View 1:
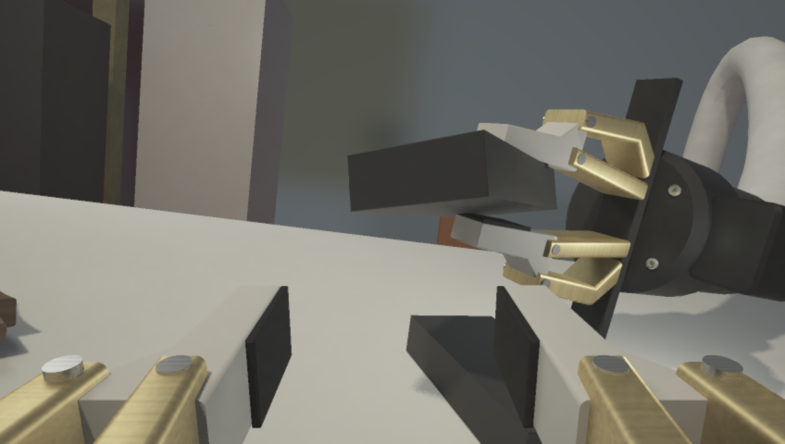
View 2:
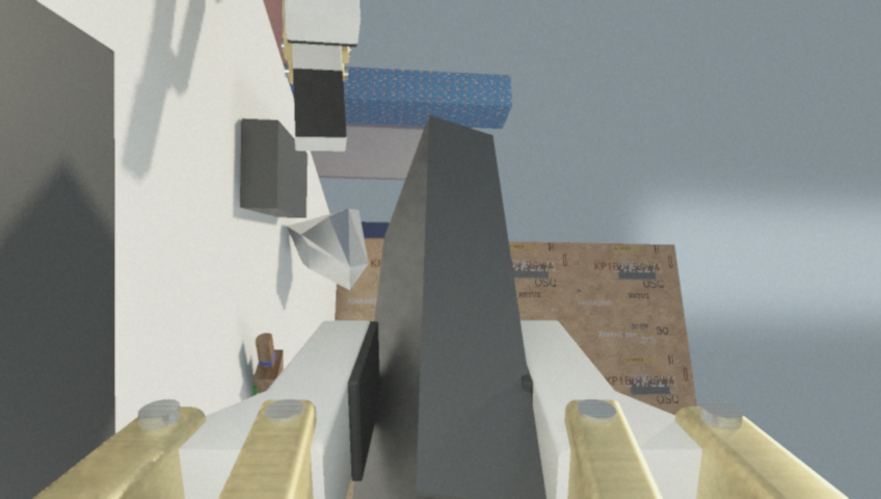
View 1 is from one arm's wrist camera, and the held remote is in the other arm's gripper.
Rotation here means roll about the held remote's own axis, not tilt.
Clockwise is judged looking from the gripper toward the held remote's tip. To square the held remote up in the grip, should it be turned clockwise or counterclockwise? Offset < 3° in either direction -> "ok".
Counterclockwise

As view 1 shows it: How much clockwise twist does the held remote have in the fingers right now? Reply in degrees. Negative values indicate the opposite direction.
-19.2

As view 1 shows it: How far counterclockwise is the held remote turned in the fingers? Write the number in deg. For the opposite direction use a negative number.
19.2
